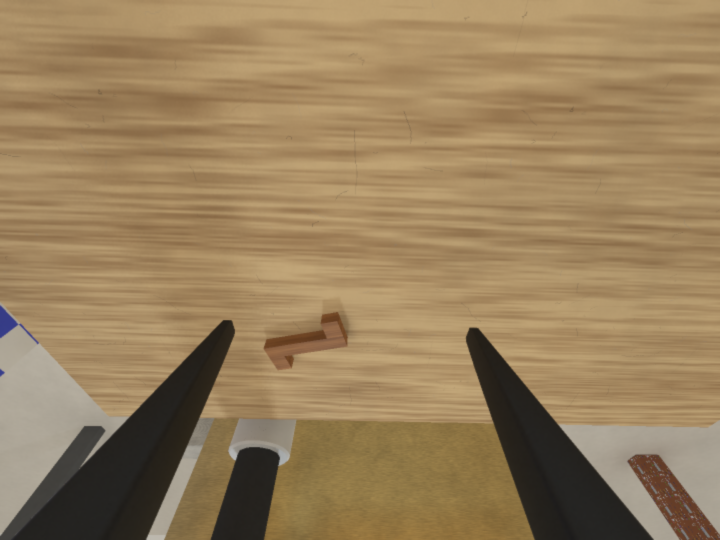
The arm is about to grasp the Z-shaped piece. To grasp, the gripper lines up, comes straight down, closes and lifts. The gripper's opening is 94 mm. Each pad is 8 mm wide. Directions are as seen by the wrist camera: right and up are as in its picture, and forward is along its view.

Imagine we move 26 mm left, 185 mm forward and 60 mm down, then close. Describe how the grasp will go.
A finger hits the Z-shaped piece on the way in.

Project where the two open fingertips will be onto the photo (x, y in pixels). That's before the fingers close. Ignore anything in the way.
(287, 348) and (377, 350)

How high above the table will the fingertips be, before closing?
8 mm

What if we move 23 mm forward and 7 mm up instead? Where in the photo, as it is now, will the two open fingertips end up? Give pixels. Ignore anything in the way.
(255, 301) and (449, 307)

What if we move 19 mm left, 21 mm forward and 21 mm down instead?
(213, 361) and (411, 366)

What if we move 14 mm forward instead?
(247, 319) and (455, 325)

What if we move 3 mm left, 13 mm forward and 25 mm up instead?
(239, 263) and (448, 270)

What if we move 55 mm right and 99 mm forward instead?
(365, 299) and (490, 303)

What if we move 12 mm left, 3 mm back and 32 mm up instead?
(200, 243) and (440, 252)

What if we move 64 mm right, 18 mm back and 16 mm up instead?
(401, 287) and (675, 297)

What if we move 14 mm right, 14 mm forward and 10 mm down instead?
(278, 342) and (485, 348)
